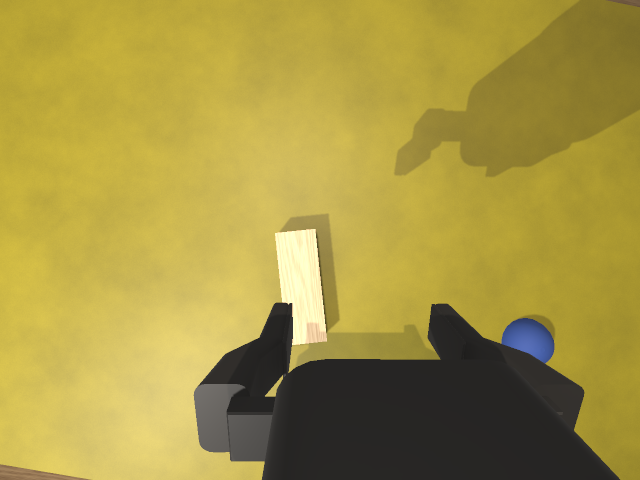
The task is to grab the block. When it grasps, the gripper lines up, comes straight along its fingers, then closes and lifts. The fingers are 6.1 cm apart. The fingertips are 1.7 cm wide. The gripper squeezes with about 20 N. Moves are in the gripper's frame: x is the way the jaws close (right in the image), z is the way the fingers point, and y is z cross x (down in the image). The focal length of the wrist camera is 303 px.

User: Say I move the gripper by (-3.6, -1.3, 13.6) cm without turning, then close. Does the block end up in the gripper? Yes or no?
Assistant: Yes

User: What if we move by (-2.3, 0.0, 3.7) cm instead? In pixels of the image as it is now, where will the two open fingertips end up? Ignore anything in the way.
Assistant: (256, 285) and (365, 286)

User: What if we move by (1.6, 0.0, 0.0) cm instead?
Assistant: (328, 320) and (464, 321)

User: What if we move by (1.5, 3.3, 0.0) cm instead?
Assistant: (325, 382) and (453, 383)

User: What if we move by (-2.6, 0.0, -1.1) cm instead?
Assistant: (227, 333) and (376, 334)
